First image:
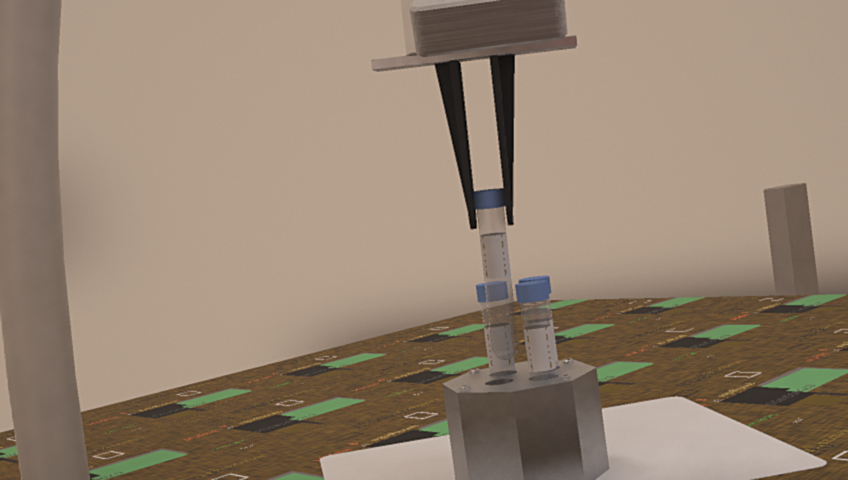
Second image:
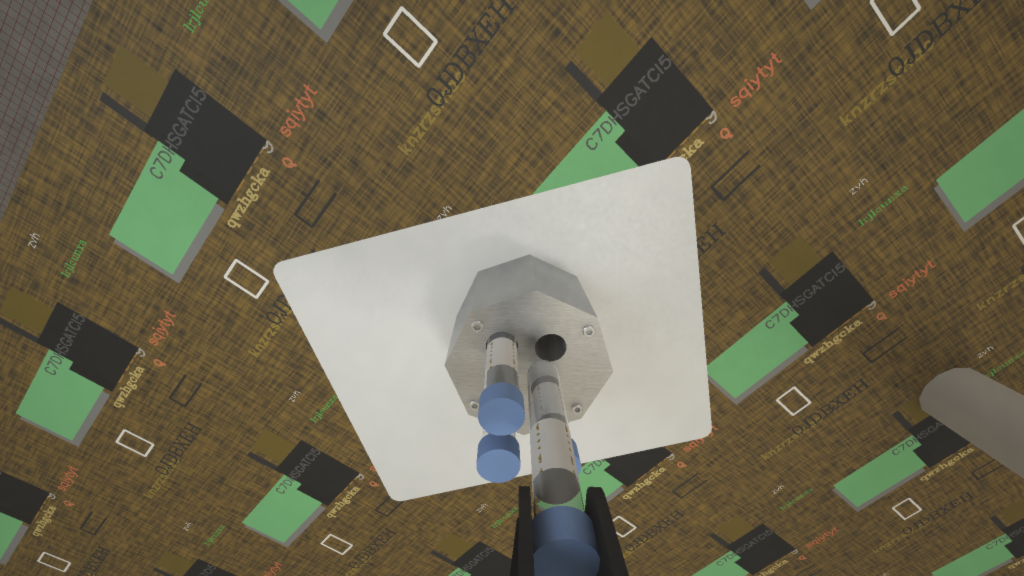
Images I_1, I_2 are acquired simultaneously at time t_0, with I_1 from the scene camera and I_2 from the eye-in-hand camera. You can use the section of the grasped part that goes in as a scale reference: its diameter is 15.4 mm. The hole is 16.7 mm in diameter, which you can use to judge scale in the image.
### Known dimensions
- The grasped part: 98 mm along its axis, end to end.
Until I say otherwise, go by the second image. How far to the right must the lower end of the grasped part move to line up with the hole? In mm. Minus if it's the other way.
6.3

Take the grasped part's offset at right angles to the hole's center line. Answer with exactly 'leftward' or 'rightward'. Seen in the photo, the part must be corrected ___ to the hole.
rightward
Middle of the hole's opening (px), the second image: [550, 347]
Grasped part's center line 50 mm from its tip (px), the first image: [497, 274]
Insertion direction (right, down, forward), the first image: [0.14, 0.99, 0.06]

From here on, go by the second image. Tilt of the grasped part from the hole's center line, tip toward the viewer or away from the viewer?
Away

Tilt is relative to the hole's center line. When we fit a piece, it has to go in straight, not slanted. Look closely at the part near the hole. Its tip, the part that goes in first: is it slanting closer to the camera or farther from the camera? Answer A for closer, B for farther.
B
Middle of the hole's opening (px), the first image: [499, 382]
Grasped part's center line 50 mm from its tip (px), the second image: [550, 437]

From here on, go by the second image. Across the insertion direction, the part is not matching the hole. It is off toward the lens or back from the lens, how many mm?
Back from the lens, 3.3 mm.
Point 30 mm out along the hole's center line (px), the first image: [492, 330]

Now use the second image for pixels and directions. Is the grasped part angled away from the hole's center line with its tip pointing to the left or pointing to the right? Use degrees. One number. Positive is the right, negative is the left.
1

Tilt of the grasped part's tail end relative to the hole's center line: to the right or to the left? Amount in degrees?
Left, 1°
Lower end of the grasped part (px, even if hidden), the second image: [542, 367]
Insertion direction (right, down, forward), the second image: [-0.02, -0.38, 0.93]
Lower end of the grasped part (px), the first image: [506, 359]
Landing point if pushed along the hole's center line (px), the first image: [508, 379]
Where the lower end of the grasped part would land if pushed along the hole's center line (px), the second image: [539, 355]
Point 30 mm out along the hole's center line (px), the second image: [558, 382]
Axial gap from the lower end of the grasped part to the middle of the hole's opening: 11.7 mm

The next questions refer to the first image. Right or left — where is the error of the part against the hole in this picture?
Right

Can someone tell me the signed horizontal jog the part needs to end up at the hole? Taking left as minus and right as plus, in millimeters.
-5.8 mm
